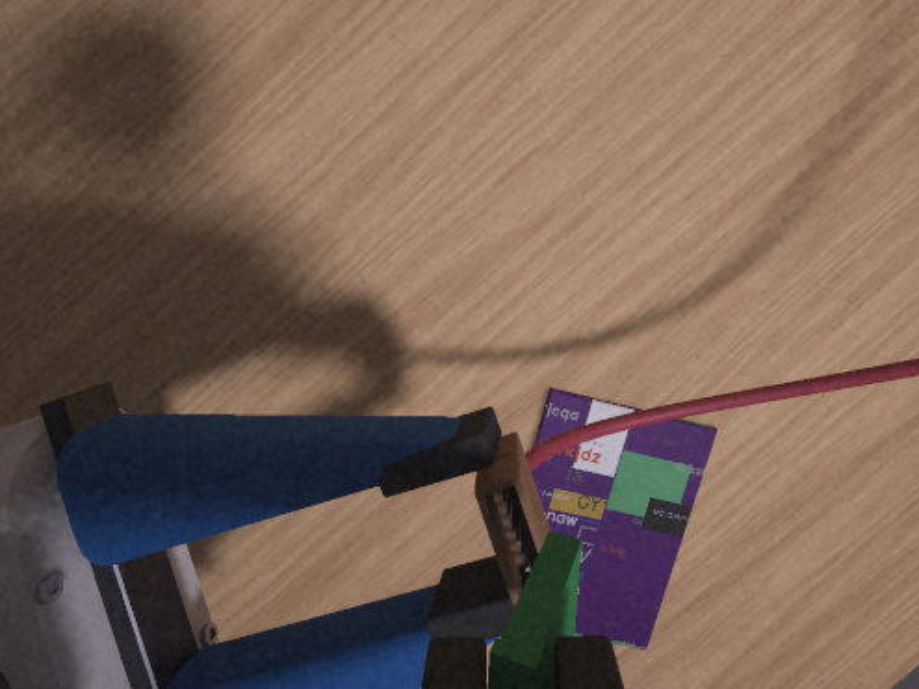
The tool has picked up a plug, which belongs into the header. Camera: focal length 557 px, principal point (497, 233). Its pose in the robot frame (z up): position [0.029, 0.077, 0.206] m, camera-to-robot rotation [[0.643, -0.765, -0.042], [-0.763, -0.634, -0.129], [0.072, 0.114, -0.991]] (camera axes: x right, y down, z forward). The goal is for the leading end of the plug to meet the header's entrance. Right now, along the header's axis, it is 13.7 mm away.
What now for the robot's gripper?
Swing the plug's back end 22° right and 6° towards the camera, pivoting on its leading end. Roll it 24° counterclockwise, as seen from its back end. Shift the plug 6 mm left. Then guide it straight in.
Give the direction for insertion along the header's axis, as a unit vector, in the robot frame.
[-0.05, -0.15, -0.99]
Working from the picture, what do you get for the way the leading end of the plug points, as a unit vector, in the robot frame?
[0.29, -0.32, -0.90]
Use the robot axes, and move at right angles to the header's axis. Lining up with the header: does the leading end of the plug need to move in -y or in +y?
+y
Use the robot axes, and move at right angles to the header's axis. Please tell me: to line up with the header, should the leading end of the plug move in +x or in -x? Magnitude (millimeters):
4 mm -x
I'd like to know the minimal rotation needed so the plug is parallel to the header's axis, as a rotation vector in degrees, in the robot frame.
[11, 19, -3]
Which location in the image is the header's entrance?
(519, 547)
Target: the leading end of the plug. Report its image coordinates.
(561, 594)
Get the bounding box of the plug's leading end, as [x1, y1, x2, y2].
[541, 529, 582, 659]
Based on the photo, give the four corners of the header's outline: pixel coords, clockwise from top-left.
(484, 495), (514, 485), (553, 599), (523, 610)
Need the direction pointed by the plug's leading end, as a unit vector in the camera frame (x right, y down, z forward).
[0.36, -0.12, 0.92]
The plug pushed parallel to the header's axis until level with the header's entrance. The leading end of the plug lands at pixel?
(553, 546)
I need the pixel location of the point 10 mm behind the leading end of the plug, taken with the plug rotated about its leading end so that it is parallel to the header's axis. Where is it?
(569, 641)
